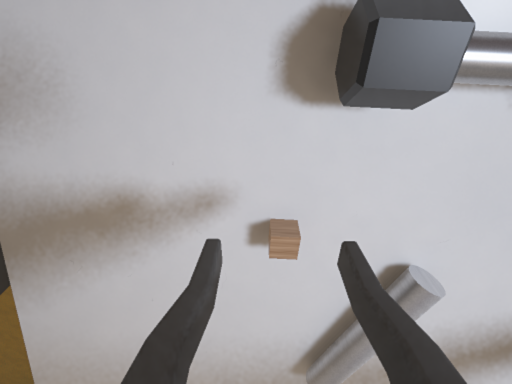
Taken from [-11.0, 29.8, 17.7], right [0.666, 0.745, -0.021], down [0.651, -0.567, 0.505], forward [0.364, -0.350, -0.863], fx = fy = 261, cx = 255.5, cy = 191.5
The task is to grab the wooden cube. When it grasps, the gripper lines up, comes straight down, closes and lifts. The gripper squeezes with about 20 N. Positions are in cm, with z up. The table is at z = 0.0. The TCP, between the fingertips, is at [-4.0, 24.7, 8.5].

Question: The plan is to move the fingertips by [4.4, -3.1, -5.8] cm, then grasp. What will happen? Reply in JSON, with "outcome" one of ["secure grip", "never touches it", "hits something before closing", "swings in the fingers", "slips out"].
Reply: {"outcome": "never touches it"}

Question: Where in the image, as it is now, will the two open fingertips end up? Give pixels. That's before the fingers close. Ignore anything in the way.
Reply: [244, 251] and [316, 252]

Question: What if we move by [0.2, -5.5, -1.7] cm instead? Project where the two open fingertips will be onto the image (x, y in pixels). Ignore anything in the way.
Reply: [163, 278] and [254, 280]

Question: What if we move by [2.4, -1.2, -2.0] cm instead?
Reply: [241, 260] and [335, 262]
